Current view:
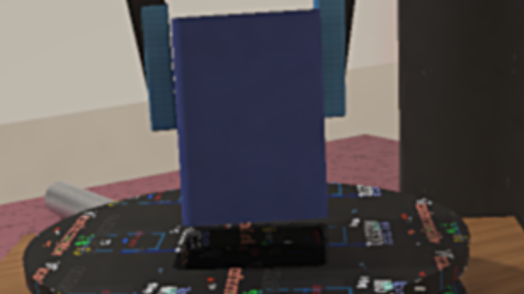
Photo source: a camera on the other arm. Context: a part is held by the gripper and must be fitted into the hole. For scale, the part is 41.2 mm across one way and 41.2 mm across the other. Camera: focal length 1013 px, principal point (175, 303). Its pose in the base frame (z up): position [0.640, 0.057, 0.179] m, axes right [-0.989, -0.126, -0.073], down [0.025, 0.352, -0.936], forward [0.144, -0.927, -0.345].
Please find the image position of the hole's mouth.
(253, 244)

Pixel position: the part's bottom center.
(251, 216)

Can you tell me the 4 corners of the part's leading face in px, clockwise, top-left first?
(182, 215), (310, 208), (329, 217), (183, 226)

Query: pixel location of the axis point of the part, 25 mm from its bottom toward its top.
(247, 132)

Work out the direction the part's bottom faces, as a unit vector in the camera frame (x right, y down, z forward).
[0.06, 0.99, 0.16]

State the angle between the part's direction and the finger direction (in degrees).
12

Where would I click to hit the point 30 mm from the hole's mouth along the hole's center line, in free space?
(248, 147)

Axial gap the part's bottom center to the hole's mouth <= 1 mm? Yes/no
no

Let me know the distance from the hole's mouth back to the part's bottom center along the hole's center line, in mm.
8.8

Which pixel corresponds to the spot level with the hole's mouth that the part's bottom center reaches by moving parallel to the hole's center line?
(252, 244)

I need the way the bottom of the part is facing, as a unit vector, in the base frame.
[-0.01, 0.19, -0.98]

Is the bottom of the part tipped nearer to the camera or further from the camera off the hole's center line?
nearer

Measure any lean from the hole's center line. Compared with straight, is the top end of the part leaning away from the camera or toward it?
Away

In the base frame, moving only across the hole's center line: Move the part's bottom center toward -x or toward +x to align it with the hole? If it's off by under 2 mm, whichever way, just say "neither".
neither

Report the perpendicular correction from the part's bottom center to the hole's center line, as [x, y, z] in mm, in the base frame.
[-0.4, 0.4, 0.0]

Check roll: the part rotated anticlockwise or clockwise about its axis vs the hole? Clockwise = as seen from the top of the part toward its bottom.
anticlockwise

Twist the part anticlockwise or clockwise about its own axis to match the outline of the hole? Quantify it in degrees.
8 degrees clockwise

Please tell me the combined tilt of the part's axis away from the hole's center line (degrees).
11
